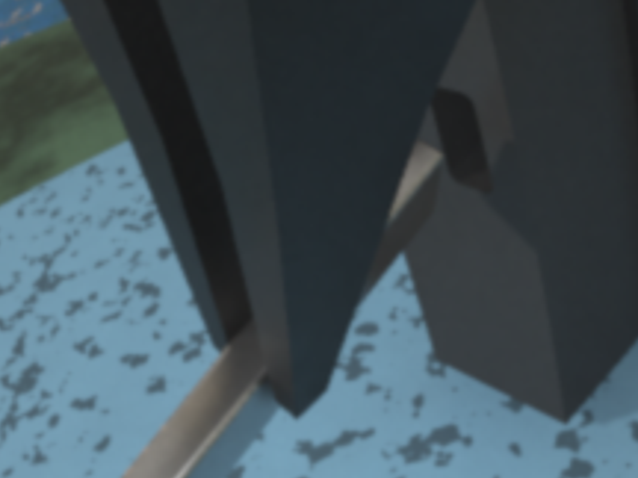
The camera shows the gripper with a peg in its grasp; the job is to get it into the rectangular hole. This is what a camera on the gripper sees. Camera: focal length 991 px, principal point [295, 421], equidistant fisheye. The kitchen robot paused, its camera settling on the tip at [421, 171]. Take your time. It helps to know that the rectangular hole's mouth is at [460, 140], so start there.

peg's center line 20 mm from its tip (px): [334, 279]
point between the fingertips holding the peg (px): [269, 373]
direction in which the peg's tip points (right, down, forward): [0.59, -0.77, 0.23]
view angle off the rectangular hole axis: 55°
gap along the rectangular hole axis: 8.9 mm
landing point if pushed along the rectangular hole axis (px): [461, 136]
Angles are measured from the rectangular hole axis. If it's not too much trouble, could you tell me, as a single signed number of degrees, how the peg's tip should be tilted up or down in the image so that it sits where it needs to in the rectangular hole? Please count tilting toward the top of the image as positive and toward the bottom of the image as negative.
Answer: -8°
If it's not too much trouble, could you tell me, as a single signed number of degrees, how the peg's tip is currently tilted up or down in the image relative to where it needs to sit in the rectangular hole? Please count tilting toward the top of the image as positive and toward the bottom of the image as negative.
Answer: +8°
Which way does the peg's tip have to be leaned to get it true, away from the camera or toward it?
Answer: Away
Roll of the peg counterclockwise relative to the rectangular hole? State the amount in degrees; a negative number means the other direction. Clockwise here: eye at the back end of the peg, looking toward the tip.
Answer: -27
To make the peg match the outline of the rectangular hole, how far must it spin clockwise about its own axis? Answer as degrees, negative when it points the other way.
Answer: -27
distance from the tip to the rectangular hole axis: 0.8 mm
